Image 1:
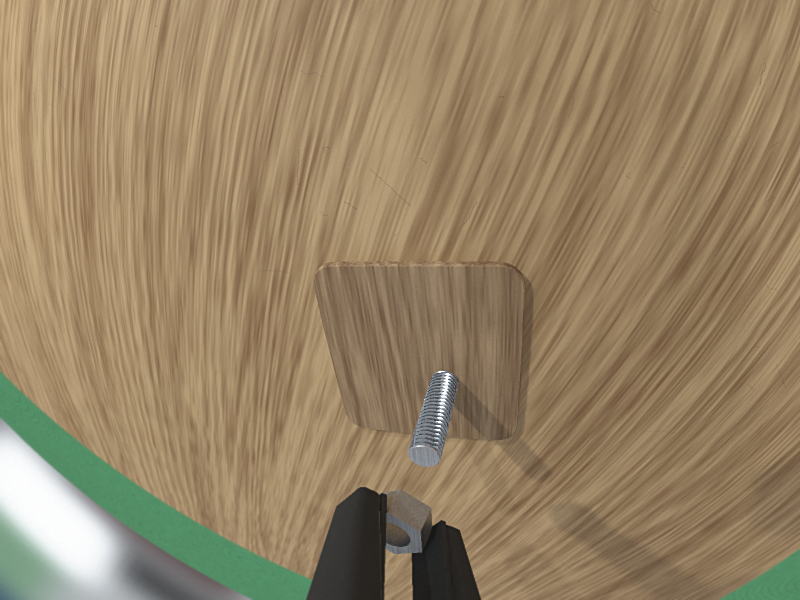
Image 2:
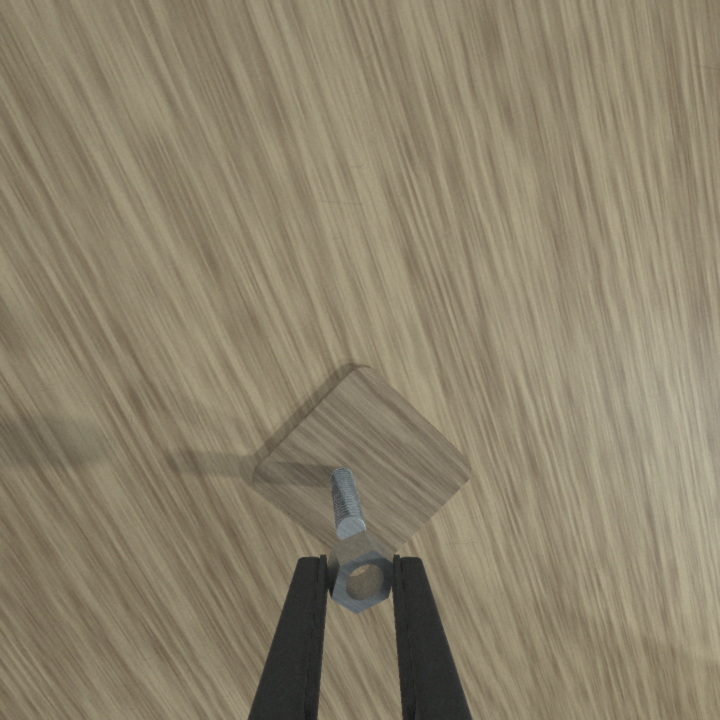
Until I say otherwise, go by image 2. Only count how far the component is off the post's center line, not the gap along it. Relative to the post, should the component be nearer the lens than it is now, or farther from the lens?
Farther

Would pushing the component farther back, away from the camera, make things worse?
No

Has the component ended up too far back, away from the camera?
No

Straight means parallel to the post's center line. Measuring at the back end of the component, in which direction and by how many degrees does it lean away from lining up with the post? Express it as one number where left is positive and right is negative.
-9°

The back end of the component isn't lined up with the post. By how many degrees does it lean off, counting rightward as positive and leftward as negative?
+9°

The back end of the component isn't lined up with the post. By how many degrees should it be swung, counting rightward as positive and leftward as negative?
-9°
